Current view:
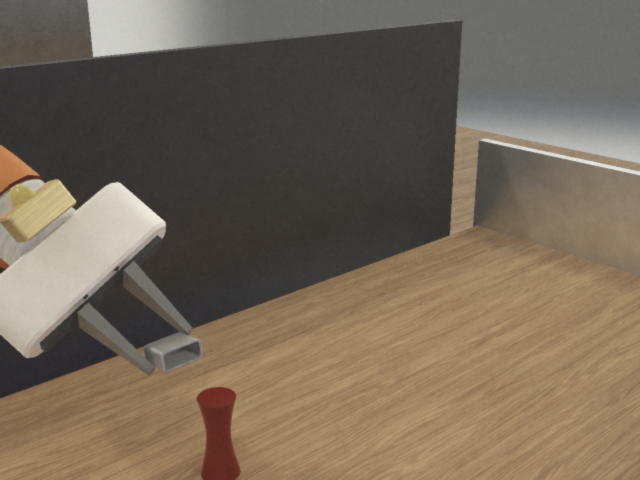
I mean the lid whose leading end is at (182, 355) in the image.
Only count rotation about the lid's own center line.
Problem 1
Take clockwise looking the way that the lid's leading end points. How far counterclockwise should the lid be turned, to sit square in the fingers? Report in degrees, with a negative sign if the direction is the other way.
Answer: -26
